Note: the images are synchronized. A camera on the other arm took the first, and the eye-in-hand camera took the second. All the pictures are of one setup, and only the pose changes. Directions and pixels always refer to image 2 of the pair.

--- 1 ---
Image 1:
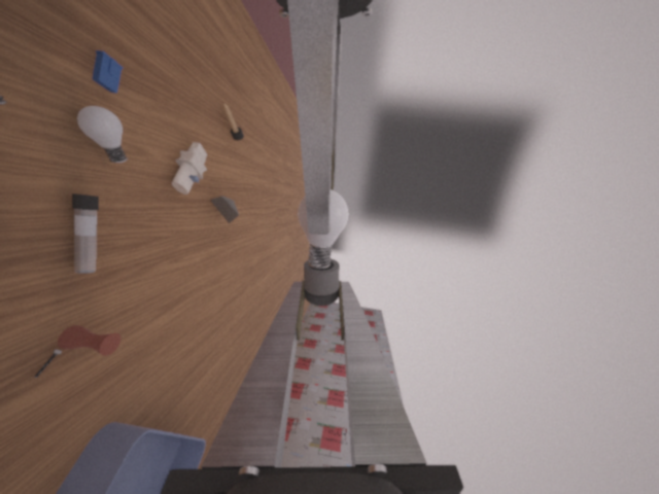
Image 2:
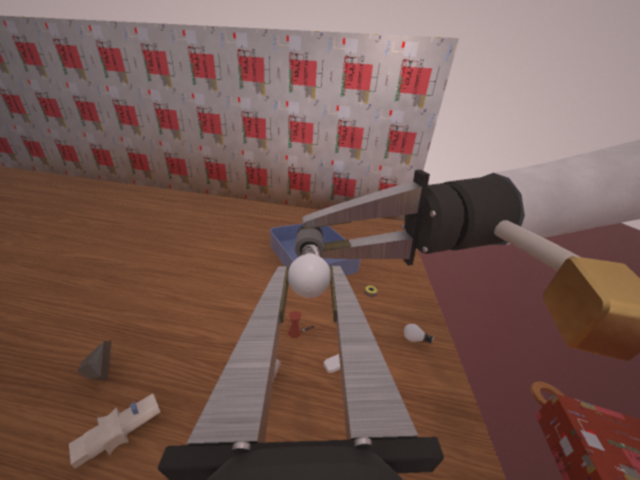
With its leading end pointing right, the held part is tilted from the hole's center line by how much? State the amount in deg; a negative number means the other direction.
1
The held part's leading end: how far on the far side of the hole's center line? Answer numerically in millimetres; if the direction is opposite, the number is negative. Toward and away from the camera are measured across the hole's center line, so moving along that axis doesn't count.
1.3
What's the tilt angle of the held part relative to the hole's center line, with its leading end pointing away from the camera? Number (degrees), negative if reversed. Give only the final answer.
5
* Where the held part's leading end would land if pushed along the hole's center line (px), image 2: [311, 251]

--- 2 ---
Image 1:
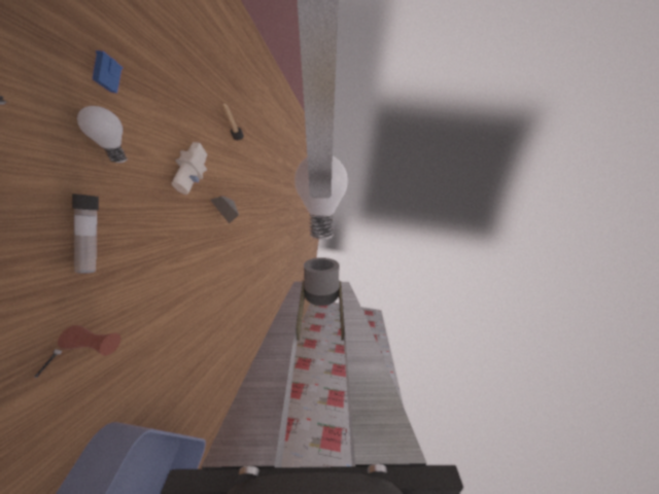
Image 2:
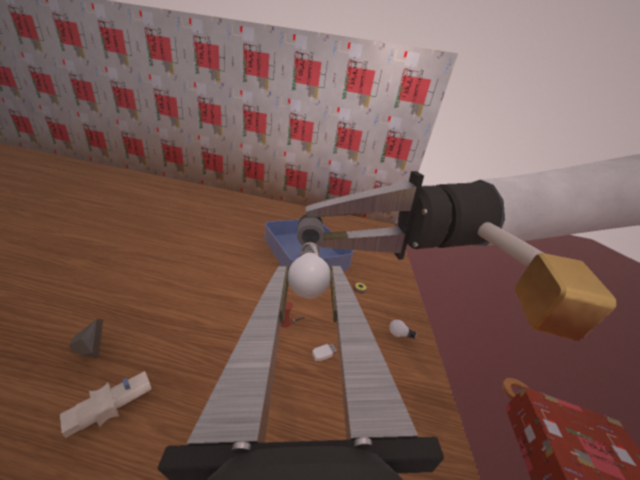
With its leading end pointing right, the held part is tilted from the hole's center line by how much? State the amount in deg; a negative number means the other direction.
0
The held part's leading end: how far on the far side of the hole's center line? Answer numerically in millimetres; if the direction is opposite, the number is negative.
0.0
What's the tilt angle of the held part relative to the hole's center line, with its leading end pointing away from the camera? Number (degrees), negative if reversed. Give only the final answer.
0
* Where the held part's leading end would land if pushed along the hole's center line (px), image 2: [310, 236]

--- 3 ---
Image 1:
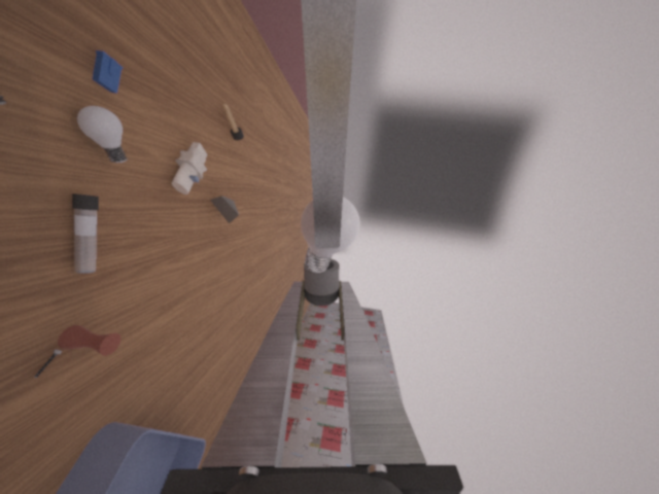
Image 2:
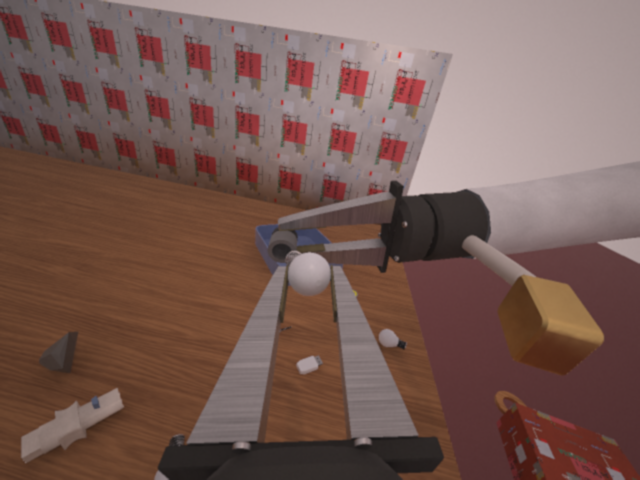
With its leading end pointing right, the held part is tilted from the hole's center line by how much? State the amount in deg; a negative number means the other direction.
-21
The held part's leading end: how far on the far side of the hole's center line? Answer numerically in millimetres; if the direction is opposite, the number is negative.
1.1
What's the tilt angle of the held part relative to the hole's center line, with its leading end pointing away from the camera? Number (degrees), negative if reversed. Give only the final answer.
20
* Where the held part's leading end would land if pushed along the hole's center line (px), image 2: [294, 254]
